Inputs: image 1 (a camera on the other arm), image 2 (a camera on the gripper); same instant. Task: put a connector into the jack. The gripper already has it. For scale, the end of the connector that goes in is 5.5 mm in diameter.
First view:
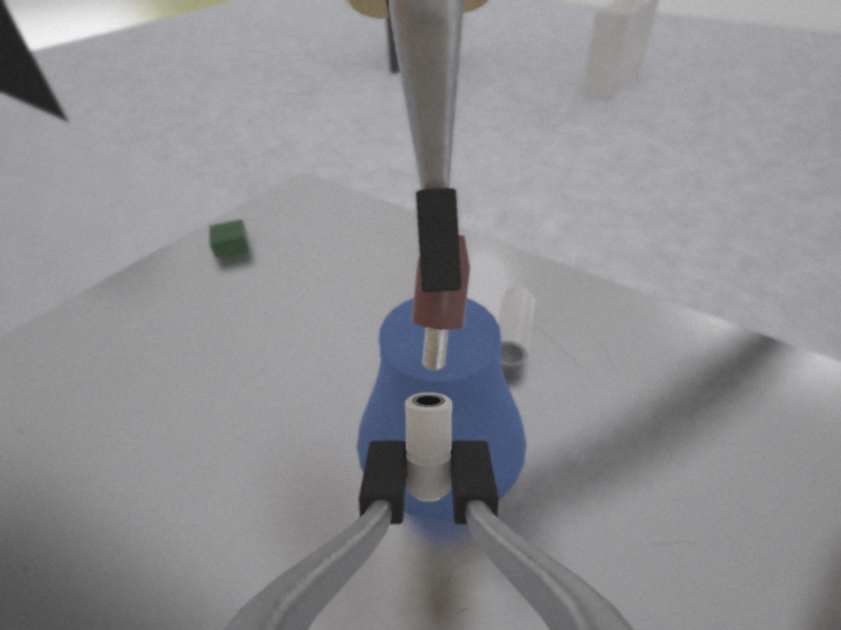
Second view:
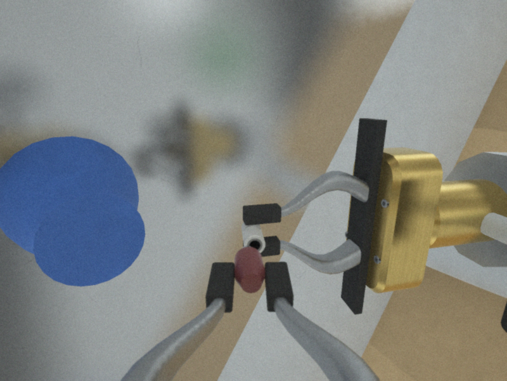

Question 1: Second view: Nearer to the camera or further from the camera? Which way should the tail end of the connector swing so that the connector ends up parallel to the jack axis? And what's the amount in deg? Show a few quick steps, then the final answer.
If it were straight, the connector would be seen about 29° from end-on
It's seen about 23° from end-on
Its tail end leans 29 - 23 = 6° nearer to the camera, so its leading end points further from the camera
Answer: 6° further

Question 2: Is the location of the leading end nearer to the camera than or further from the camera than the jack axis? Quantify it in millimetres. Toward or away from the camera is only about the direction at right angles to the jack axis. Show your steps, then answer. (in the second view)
The second view: leading end at (246, 250), jack at (254, 245)
The first view: leading end at (433, 368), jack at (428, 400)
Let g be the gap along the axis, d the offset away from the second view's camera, and s the offset to the right in the second view
s ≈ -4.2 mm
In the second view it looks 1.3 mm out along the axis: 0.47 g + 0.88 d + 0.03 s = 1.3
In the first view it looks 7.7 mm out along the axis: 0.92 g - 0.06 d - 0.38 s = 7.7
Solving: g = 6.5 mm, d = -1.9 mm
Answer: 1.9 mm nearer

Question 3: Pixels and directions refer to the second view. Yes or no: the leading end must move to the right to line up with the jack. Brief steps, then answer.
Leading end at (246, 250), jack at (254, 245)
Gap along the axis ≈ 6.5 mm
Pushed straight in, it lands at (245, 243)
Its miss has a component of 8.5 px to the left
Scale that way ≈ 2.0 px/mm
Offset = 8.5 / 2.0 = 4.2 mm
Answer: yes
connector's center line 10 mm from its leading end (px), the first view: (437, 327)
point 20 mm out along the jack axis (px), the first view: (428, 317)
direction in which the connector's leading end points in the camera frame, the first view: [-0.10, 0.98, 0.20]
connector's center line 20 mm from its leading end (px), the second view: (249, 269)
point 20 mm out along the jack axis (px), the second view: (259, 266)
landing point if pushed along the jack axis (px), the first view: (433, 393)

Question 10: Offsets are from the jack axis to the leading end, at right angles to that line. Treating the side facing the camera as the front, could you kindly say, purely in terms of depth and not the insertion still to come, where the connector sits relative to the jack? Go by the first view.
Behind it

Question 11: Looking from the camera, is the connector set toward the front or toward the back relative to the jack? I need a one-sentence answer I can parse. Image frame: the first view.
It is set toward the back.

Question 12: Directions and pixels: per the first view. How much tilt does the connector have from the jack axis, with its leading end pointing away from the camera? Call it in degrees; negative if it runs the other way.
-1

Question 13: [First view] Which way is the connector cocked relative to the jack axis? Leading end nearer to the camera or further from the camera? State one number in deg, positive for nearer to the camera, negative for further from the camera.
1
